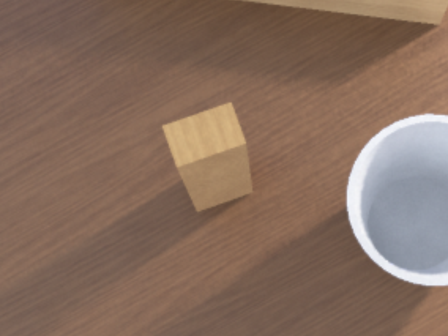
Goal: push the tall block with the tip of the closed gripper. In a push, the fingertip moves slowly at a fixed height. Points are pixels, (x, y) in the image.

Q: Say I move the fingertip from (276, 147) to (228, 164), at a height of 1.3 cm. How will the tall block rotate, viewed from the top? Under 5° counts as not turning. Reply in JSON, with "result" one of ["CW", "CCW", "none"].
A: {"result": "CCW"}
